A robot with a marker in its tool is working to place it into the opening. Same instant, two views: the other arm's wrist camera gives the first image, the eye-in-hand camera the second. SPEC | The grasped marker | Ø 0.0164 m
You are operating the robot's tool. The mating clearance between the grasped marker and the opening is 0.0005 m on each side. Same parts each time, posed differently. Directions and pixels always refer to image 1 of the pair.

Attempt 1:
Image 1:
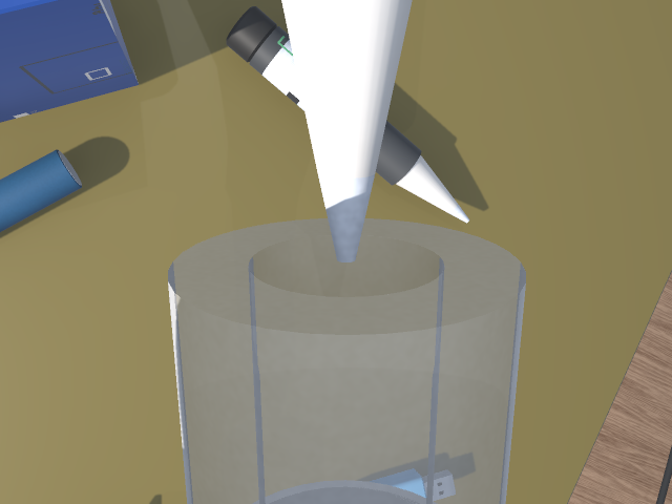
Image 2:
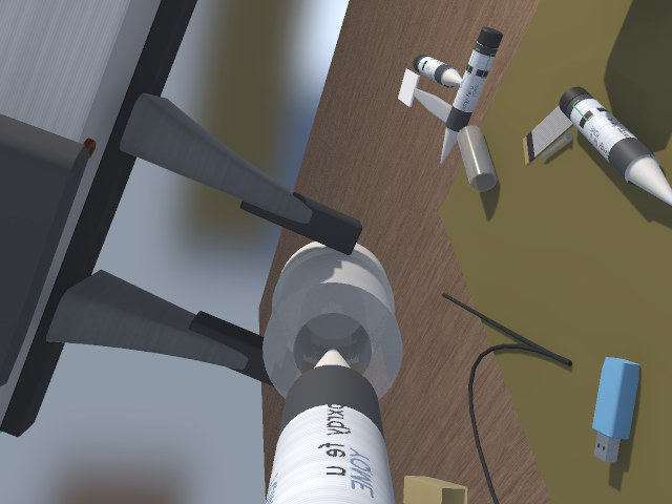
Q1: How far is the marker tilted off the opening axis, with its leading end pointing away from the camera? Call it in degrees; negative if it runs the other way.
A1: 0

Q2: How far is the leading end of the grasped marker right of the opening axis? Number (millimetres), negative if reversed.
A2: 0.0

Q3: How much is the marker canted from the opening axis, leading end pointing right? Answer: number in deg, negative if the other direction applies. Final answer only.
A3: 0

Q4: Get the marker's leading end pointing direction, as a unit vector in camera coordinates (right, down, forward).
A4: [0.00, 0.95, 0.30]

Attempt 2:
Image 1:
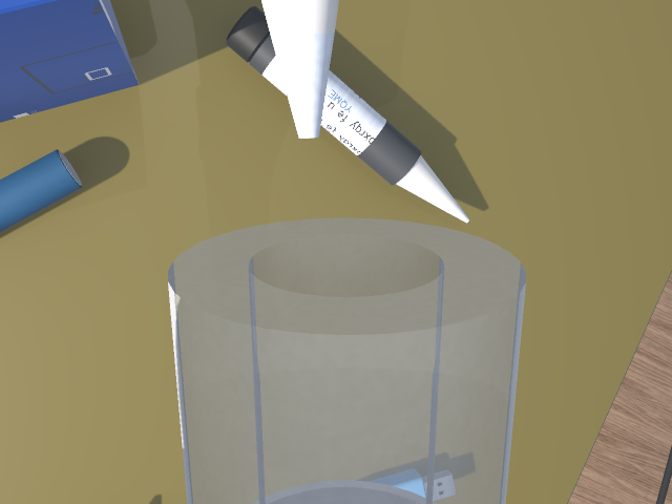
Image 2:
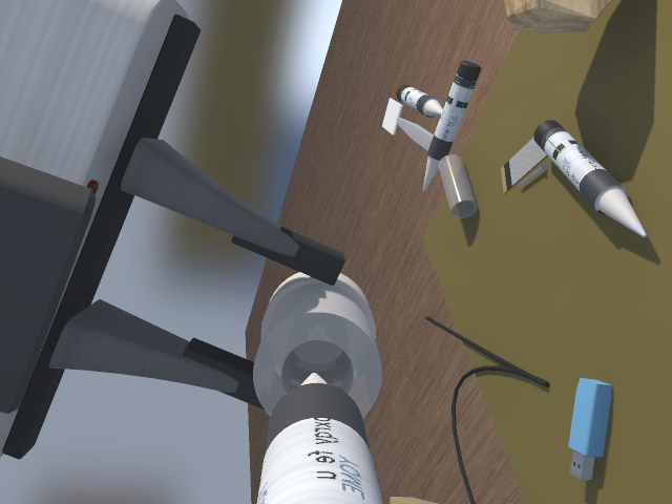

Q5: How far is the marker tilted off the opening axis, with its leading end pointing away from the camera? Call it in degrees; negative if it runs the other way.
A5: 0

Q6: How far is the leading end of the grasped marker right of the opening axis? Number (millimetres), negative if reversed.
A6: -3.1

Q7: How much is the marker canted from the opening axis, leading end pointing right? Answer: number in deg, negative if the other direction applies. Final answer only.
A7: 3

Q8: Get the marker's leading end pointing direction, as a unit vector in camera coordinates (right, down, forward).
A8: [0.05, 0.95, 0.29]

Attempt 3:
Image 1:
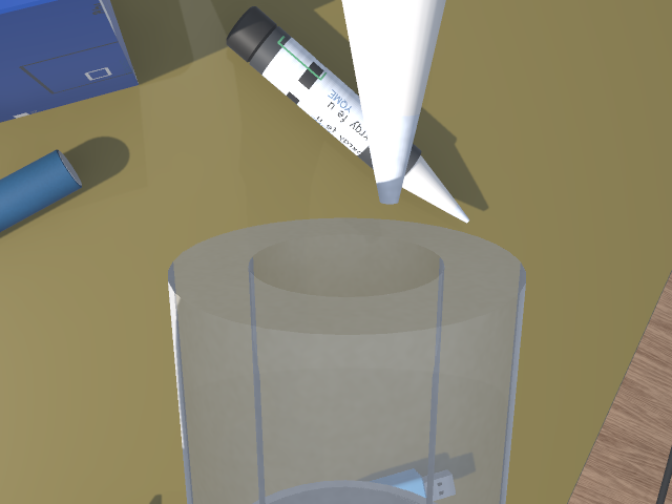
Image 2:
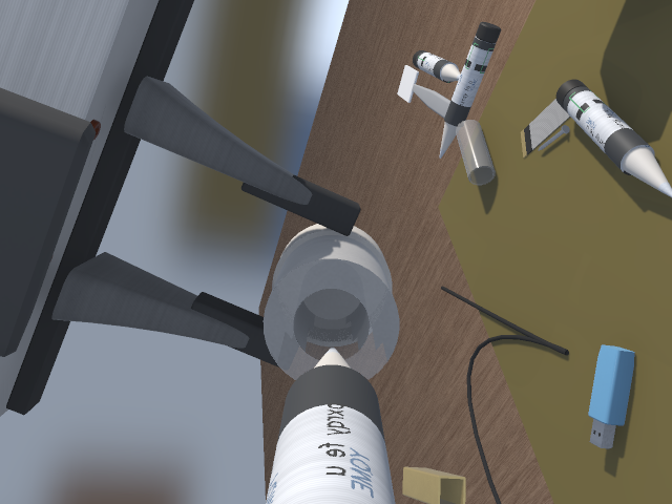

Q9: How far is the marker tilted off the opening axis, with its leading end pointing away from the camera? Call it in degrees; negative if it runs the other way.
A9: 0

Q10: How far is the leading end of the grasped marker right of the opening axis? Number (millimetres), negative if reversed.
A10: 3.8

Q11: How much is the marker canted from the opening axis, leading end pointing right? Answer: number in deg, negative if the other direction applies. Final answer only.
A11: 0

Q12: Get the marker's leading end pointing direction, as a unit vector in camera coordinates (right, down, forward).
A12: [0.00, 0.95, 0.30]

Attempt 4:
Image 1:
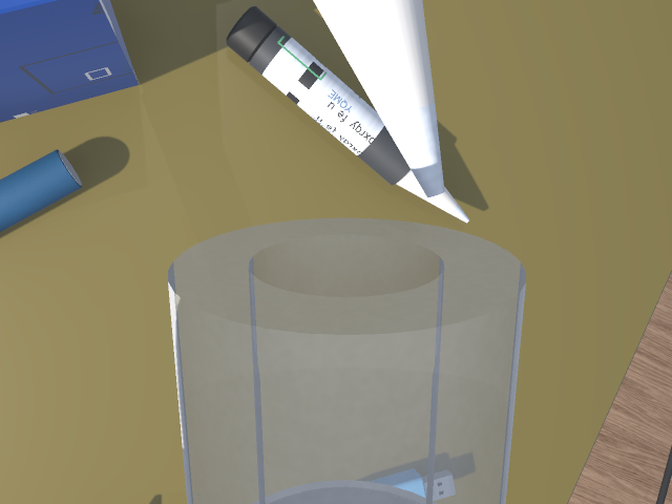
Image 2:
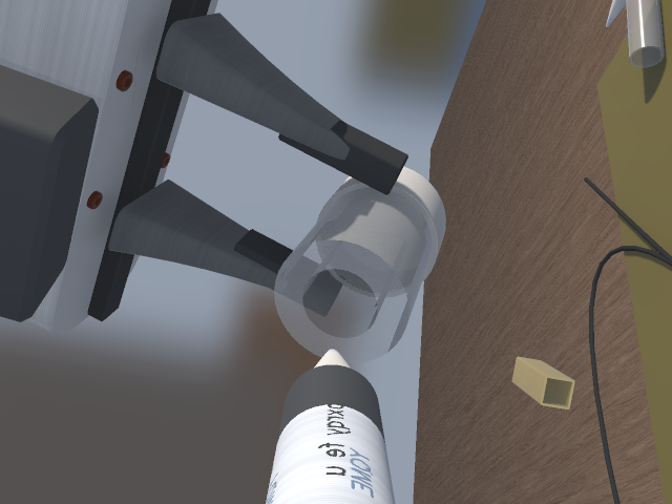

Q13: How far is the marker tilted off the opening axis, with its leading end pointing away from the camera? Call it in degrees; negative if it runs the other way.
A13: -7

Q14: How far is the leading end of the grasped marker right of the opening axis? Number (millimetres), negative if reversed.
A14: 7.9

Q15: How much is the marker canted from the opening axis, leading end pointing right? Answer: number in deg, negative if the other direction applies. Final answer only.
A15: 20

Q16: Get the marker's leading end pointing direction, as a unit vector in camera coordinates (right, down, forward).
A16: [0.34, 0.93, 0.14]
